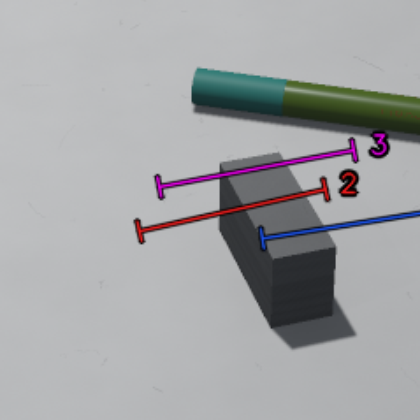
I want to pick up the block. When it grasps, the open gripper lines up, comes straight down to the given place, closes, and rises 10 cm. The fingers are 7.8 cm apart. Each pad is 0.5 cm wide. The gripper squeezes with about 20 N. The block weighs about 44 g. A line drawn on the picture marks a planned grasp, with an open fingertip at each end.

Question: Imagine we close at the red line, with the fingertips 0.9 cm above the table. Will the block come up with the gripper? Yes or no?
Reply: Yes
